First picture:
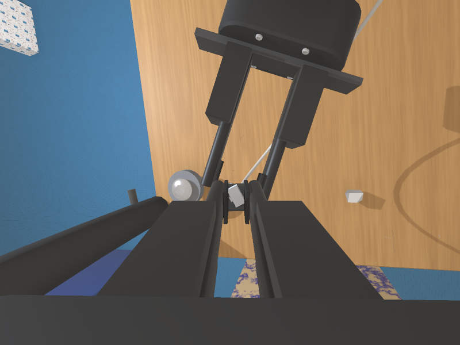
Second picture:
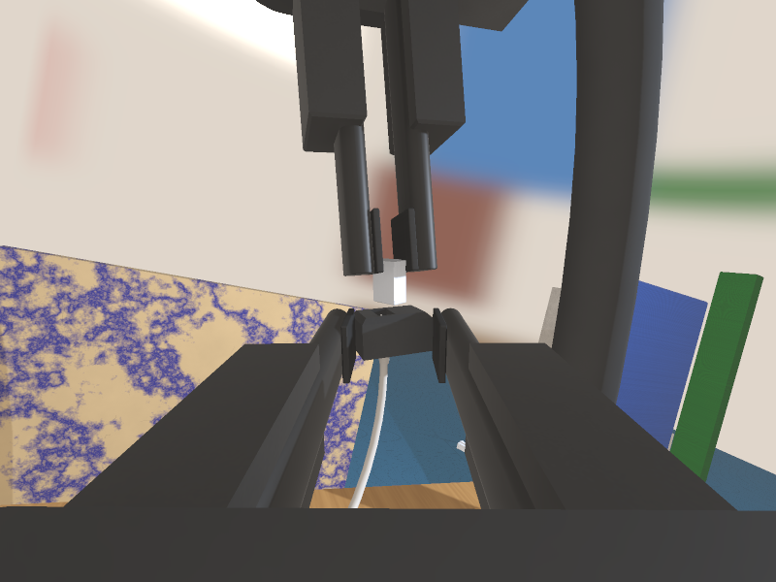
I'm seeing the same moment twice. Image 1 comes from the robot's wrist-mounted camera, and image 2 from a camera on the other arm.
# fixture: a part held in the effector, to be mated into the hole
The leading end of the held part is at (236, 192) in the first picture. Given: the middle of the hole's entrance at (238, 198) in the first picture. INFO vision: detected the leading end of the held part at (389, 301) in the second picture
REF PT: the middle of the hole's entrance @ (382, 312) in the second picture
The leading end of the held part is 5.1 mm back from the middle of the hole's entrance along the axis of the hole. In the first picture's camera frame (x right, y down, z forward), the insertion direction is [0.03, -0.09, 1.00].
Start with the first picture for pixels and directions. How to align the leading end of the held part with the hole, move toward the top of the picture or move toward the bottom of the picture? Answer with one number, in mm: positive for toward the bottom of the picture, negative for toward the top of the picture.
5.9
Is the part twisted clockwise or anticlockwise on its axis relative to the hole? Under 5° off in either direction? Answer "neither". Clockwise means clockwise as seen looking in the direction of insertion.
anticlockwise
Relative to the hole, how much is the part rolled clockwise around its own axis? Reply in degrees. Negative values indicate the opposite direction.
-26.7
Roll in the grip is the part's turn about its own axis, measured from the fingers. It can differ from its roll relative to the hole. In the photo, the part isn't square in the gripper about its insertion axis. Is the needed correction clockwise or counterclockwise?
Clockwise
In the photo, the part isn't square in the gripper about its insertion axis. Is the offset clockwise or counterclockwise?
Counterclockwise
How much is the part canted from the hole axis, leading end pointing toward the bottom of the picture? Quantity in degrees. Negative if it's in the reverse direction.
1.9
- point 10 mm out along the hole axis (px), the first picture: (238, 202)
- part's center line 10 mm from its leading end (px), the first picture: (236, 195)
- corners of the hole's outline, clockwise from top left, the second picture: (370, 310), (386, 308), (395, 314), (378, 315)
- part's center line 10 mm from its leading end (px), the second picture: (389, 276)
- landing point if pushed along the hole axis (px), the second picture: (390, 314)
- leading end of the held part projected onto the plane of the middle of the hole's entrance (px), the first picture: (236, 191)
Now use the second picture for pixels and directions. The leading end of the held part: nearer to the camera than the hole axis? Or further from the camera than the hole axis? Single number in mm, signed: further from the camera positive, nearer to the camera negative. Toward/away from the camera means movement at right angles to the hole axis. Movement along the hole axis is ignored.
-5.3
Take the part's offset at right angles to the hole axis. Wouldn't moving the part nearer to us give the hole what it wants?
No
